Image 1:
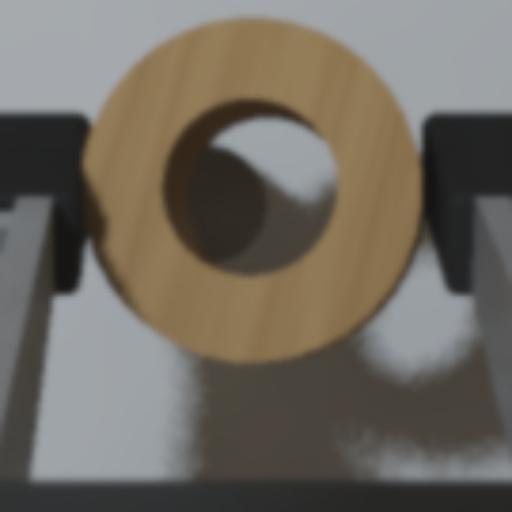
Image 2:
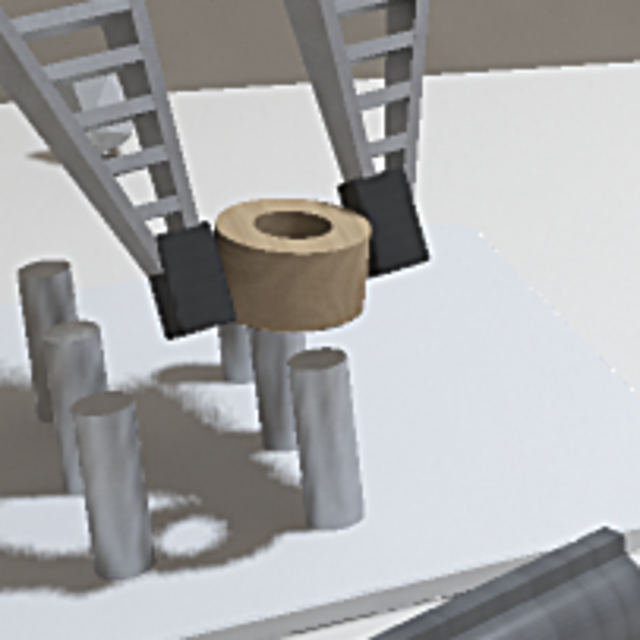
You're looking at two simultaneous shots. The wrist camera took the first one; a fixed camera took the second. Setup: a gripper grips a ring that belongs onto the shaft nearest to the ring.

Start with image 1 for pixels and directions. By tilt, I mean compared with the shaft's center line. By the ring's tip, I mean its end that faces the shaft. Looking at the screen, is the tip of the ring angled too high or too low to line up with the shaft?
Too low

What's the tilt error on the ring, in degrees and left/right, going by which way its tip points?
8° right

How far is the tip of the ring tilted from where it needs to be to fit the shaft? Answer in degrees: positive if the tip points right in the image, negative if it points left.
+8°

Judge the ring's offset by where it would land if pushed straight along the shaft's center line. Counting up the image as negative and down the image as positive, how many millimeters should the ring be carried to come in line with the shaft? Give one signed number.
+0.8 mm

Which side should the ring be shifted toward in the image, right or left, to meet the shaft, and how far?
Left, 4.3 mm
